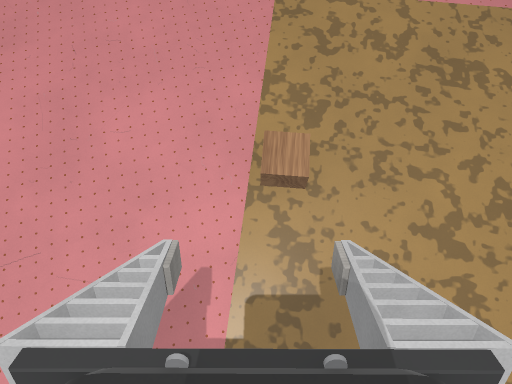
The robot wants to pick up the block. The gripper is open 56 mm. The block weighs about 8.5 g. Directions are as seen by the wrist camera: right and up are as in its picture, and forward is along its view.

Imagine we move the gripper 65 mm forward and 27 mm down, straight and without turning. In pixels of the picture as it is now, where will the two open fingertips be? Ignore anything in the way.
(206, 280) and (306, 281)

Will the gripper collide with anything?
Yes
